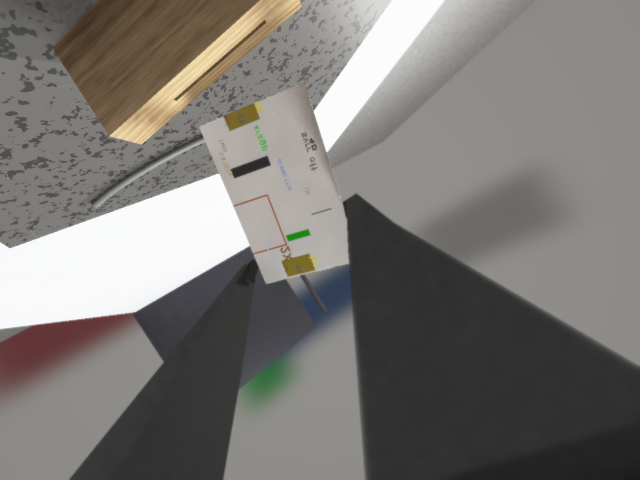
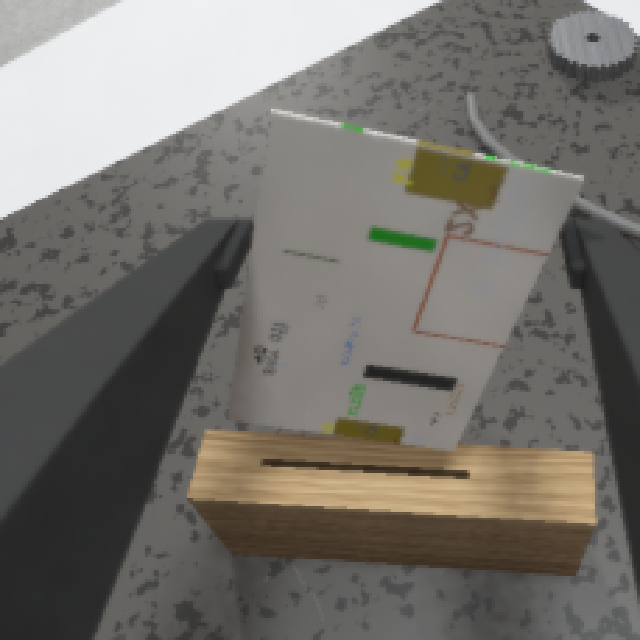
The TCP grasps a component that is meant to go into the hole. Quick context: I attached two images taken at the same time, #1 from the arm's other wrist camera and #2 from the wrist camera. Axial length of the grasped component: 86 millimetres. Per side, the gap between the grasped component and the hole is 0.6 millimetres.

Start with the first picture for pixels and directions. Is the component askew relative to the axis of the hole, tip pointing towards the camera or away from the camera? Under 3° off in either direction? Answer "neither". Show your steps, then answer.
If it were straight, the component would be seen about 63° from end-on
It's seen about 78° from end-on
Its rear end leans 78 - 63 = 15° away from the camera, so its tip points towards the camera
Final answer: Towards
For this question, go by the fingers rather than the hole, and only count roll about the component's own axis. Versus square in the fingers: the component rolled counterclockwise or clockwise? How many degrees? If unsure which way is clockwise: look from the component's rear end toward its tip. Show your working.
Across its tip, its midline runs from (201, 125) to (301, 82)
Square in the fingers, that would run from (201, 125) to (301, 83)
So it's rolled about 1° counterclockwise
Final answer: Counterclockwise, 1°
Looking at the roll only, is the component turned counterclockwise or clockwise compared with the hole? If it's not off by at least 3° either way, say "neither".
Counterclockwise
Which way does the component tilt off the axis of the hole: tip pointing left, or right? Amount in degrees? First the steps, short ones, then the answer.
Tip at (249, 105)
50 mm back along its center line: (287, 209)
If it were straight, that would be at (308, 199)
The difference has a component of 23.7 px left
At about 2.09 px/mm, that's 23.7 / 2.09 = 11.3 mm
Its rear end leans asin(11.3 / 50) = 13° that way, so its tip points right
Final answer: Right, 13°
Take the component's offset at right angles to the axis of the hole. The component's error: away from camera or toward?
Toward the camera.
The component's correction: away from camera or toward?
Away from the camera.
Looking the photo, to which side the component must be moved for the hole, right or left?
Left
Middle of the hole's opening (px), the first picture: (218, 62)
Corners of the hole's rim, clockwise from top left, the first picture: (173, 99), (264, 20), (265, 23), (176, 100)
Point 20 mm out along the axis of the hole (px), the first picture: (241, 100)
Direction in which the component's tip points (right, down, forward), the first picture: [-0.32, -0.91, -0.27]
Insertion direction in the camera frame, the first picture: [-0.53, -0.84, -0.02]
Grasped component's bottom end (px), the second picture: (343, 434)
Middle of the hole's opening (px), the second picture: (364, 468)
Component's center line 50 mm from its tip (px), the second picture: (388, 291)
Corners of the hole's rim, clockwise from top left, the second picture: (262, 458), (468, 471), (467, 478), (260, 466)
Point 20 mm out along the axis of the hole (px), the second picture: (355, 436)
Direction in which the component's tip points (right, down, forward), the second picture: [-0.27, 0.72, 0.64]
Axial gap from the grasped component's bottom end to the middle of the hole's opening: 24.9 mm
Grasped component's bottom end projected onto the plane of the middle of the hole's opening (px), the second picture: (355, 474)
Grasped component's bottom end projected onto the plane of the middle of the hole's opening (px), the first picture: (219, 57)
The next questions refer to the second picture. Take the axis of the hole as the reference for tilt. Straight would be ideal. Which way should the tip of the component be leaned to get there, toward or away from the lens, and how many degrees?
Away from the lens, 5°
